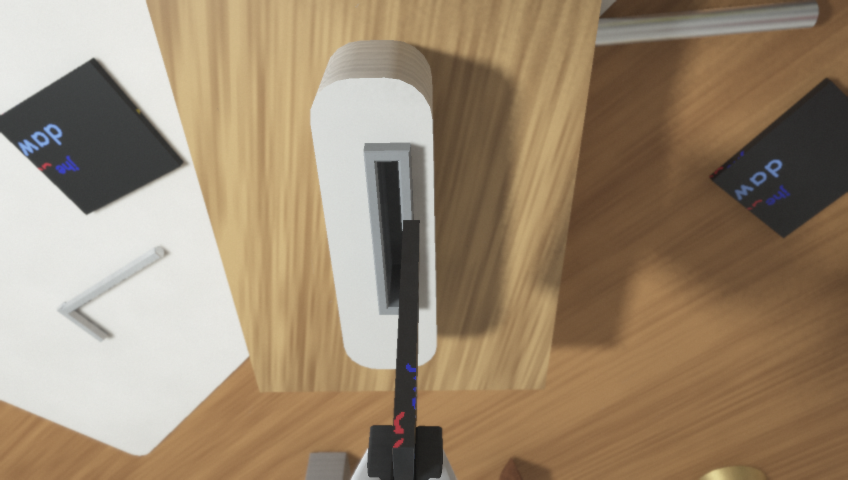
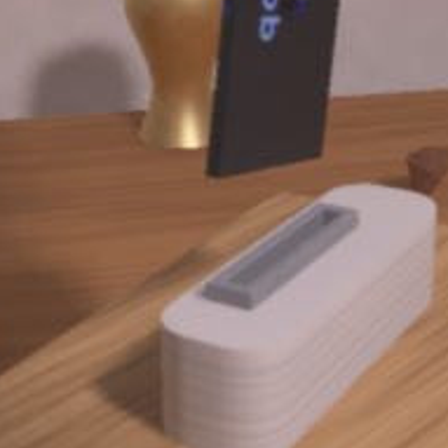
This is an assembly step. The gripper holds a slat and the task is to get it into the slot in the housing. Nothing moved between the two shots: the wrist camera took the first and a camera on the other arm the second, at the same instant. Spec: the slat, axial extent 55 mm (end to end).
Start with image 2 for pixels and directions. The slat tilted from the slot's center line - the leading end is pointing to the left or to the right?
left
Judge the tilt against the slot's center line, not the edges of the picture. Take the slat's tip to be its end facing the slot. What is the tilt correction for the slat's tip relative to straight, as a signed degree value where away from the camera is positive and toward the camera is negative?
+10°
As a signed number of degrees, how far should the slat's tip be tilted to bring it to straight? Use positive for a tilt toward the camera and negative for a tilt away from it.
-10°
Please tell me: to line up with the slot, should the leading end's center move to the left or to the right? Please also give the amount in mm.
right, 5.2 mm
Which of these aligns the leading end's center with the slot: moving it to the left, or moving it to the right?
right
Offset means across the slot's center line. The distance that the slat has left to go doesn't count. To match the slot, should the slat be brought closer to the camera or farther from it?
Closer
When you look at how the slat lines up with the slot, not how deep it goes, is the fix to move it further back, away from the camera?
No
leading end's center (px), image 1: [411, 285]
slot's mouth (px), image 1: [392, 241]
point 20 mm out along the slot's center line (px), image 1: [389, 287]
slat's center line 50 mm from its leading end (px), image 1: [405, 476]
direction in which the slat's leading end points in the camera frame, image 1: [0.01, -0.74, 0.67]
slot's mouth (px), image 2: [287, 243]
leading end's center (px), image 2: [267, 166]
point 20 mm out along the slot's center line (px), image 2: [288, 168]
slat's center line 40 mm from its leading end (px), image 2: [284, 5]
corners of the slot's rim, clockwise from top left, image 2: [224, 279], [323, 207], [342, 211], [245, 284]
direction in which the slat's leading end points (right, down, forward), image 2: [-0.10, 0.98, 0.16]
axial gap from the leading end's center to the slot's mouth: 19.3 mm
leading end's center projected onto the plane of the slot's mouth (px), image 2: [266, 238]
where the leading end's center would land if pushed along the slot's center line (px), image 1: [413, 241]
